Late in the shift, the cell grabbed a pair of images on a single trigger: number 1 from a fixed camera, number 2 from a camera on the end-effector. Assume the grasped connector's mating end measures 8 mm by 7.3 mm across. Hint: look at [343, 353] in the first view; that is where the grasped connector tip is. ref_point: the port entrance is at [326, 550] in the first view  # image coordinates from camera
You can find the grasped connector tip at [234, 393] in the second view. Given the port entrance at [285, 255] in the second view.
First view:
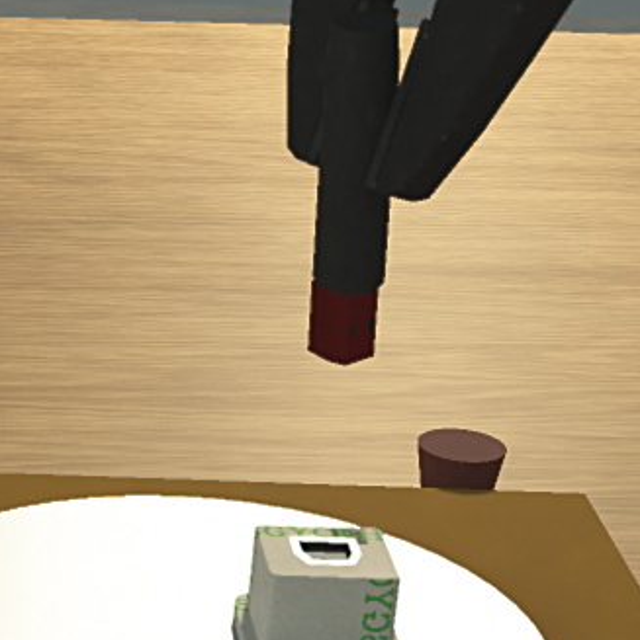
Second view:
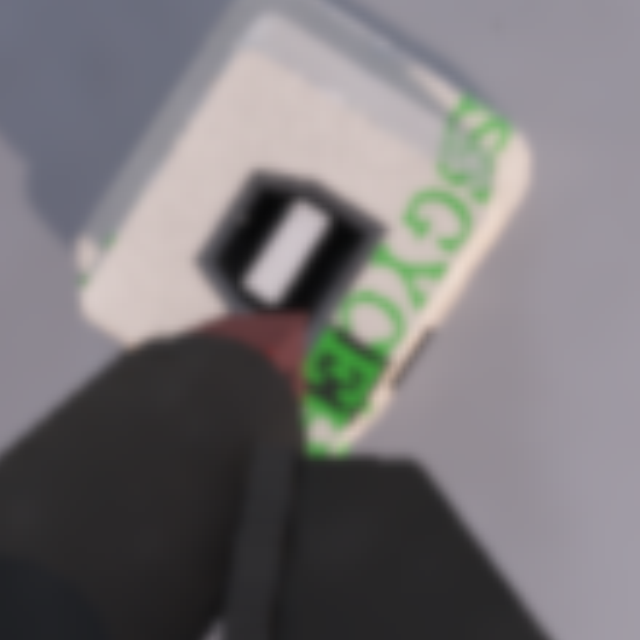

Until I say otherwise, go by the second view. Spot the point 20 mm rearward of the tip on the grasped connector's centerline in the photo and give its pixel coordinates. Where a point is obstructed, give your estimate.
[161, 478]
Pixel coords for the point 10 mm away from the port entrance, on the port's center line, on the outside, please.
[269, 293]
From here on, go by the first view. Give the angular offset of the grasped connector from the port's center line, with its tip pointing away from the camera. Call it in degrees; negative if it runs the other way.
5.7
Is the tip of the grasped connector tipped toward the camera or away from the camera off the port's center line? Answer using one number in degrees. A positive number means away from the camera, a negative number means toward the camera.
5.7
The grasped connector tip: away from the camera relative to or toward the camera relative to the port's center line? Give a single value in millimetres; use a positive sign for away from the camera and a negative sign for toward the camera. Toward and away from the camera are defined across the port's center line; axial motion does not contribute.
0.1
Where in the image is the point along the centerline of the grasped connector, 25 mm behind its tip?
[353, 199]
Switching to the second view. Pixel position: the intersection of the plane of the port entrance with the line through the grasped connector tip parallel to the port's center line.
[295, 247]
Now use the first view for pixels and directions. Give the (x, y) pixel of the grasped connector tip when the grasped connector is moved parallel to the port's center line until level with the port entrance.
[321, 550]
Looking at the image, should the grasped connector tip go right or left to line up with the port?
right
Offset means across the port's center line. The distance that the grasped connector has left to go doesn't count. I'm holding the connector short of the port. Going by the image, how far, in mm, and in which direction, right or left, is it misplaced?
0.8 mm, left
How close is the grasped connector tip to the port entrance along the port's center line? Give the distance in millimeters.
32.6 mm
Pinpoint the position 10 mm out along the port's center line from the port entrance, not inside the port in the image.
[333, 492]
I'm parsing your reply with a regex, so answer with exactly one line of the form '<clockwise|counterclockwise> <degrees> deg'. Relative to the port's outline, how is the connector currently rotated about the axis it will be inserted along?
counterclockwise 32.6 deg
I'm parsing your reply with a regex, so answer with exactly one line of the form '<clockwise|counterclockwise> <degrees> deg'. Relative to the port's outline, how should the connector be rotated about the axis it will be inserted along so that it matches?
clockwise 32.6 deg
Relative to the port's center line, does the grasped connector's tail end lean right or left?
left
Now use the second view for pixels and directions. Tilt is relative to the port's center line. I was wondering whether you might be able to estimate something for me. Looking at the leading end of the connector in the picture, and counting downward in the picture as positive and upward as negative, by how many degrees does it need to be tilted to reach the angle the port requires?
-5.7°
